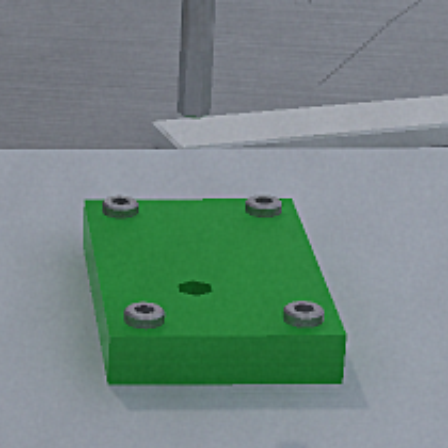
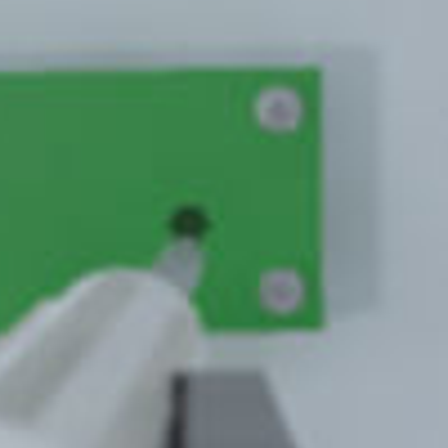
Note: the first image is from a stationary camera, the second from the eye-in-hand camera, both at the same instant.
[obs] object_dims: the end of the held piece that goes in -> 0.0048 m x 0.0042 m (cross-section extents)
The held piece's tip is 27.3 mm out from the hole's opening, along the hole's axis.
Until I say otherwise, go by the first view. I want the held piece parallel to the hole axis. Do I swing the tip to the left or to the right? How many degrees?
0 deg
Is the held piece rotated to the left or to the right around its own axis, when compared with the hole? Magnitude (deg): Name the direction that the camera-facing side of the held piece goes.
Can't tell exactly from this view: probably between 3 deg left and 26 deg right. I'd look again from closer, or from another side.
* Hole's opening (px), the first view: (195, 288)
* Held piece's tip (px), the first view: (193, 114)
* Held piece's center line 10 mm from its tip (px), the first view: (196, 46)
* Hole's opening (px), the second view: (189, 224)
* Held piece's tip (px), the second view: (185, 256)
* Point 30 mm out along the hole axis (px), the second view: (184, 245)
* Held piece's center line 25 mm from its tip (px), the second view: (170, 279)
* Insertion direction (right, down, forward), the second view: [0.00, -0.12, 0.99]
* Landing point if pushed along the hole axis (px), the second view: (190, 236)
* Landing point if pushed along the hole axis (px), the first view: (184, 288)
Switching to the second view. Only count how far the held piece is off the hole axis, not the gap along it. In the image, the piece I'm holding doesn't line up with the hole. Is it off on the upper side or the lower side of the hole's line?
lower
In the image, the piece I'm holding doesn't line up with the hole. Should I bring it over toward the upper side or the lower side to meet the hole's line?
upper
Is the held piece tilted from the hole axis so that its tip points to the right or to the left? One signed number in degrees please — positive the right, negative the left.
3
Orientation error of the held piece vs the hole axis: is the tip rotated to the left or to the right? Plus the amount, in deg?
Right, 3 deg
